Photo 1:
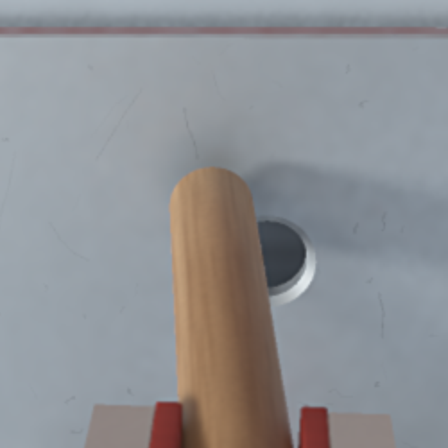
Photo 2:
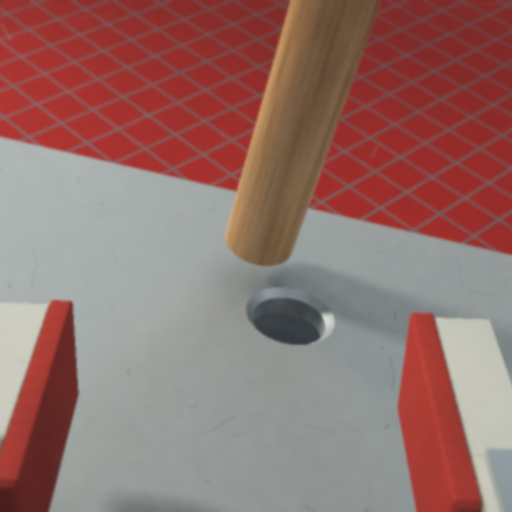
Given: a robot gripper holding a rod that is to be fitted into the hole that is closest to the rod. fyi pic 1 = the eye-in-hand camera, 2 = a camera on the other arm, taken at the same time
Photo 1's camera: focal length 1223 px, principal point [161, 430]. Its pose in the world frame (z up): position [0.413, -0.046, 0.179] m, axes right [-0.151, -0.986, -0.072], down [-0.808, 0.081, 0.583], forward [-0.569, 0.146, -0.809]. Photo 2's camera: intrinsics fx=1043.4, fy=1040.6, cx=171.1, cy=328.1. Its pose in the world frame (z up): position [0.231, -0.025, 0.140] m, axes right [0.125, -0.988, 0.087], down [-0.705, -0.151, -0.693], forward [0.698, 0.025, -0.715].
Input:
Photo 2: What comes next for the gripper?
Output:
Swing the rod's tail end 5° left and 7° farther from the camera, pivoting on its tip. Shift the rod 6.7 mm right and 9.6 mm closer to the camera. Then slide it straight in.
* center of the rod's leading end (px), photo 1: [211, 205]
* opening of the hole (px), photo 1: [266, 262]
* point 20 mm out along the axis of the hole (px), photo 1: [266, 329]
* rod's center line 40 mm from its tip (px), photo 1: [230, 391]
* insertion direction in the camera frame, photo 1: [0.07, -0.51, 0.86]
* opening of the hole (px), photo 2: [290, 315]
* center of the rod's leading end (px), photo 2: [259, 241]
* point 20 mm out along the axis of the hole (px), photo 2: [318, 198]
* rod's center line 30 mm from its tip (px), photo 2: [313, 70]
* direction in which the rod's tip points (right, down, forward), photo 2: [-0.17, 0.66, 0.74]
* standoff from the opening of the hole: 4.7 mm
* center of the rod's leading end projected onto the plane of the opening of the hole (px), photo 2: [254, 266]
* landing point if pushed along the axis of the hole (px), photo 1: [212, 192]

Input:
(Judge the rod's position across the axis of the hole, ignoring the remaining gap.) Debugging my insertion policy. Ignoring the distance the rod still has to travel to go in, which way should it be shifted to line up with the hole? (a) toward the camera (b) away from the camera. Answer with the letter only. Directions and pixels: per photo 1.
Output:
b

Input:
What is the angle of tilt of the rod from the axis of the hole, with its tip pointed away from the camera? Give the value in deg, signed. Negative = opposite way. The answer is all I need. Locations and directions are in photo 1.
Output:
-6

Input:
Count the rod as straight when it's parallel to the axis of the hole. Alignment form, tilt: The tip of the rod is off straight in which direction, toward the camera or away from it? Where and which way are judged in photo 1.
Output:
The tip is off straight by 6° toward the camera.

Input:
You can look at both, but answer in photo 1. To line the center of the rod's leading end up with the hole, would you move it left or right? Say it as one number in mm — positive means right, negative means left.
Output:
7.4

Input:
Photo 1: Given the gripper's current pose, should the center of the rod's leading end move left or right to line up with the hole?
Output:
right
